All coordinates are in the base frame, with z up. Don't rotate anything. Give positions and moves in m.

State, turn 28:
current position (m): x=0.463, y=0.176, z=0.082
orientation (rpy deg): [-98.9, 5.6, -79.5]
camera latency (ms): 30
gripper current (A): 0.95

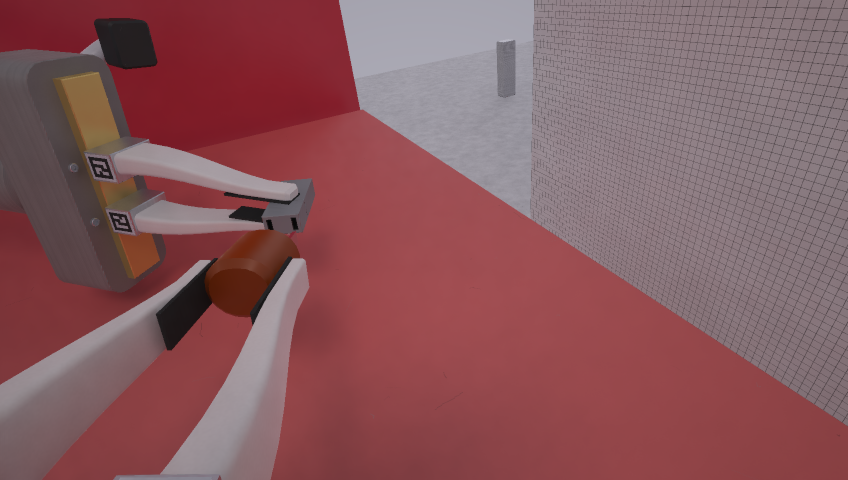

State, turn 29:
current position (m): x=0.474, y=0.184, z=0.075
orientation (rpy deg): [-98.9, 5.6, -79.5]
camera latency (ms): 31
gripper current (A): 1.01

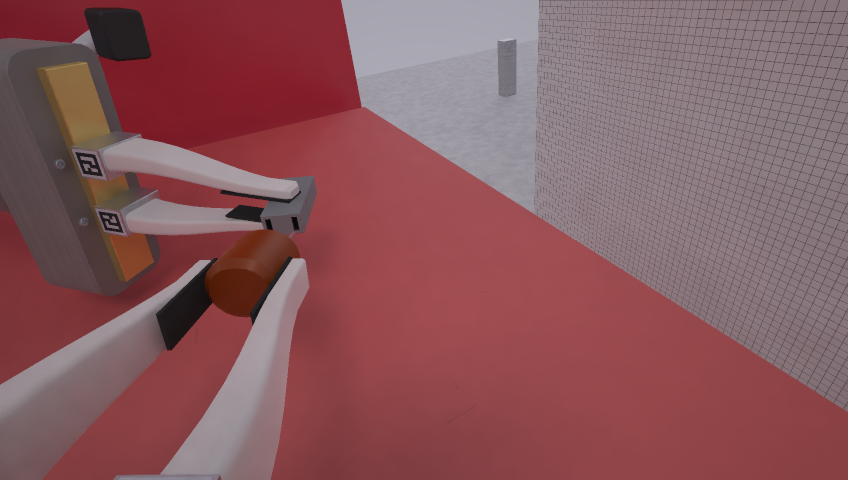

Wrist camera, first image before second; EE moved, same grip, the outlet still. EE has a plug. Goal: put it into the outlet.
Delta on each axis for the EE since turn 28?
x=0.011, y=0.008, z=-0.007
